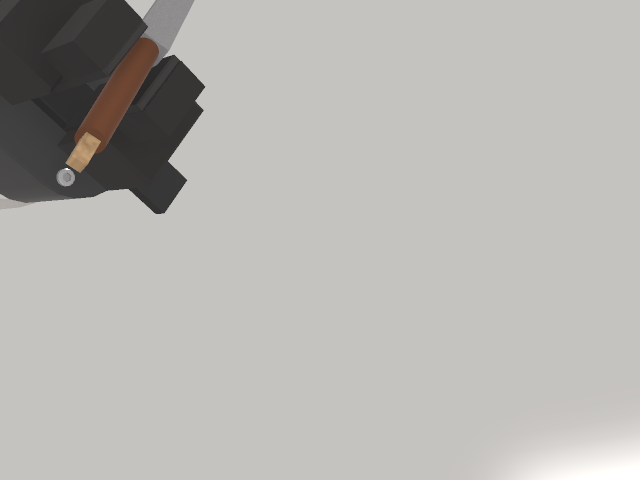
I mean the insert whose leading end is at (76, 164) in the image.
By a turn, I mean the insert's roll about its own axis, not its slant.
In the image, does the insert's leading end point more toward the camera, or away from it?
toward
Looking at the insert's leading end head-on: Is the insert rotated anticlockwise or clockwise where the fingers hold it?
anticlockwise
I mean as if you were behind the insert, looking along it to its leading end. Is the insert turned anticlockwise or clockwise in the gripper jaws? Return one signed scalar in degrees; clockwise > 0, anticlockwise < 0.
15
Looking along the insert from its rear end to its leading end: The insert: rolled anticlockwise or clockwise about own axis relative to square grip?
clockwise
